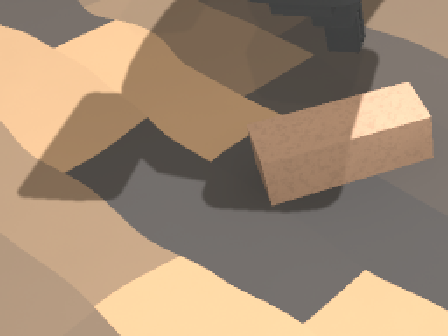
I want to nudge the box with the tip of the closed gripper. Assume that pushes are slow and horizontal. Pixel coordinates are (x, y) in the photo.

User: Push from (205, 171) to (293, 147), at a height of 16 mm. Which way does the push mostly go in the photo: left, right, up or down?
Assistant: right

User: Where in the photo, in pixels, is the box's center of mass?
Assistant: (342, 141)

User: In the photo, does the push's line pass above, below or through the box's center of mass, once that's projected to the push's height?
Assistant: Through it

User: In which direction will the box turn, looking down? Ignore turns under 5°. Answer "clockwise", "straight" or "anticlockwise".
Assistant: straight
